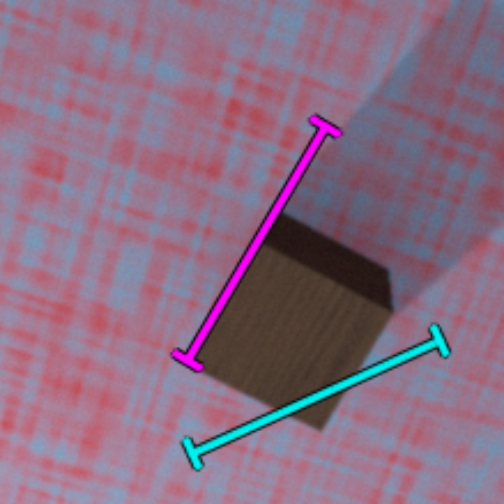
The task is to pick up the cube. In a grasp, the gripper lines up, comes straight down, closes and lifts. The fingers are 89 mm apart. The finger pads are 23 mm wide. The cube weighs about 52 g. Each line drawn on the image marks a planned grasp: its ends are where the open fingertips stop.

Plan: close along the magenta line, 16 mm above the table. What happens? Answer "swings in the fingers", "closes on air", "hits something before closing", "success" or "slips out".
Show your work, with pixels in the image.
Open fingertips: (187, 360) and (325, 126)
Way in: clear.
The fingers overlap it by 28 mm from their tips.
Width at the pads: 44 mm
Once gripped, the pads press on it head-on.
Weight: about 52 g
Center of mass: (296, 315), 19 mm horizontally from the middle of where it's gripped
The pads can hold that.
Answer: success
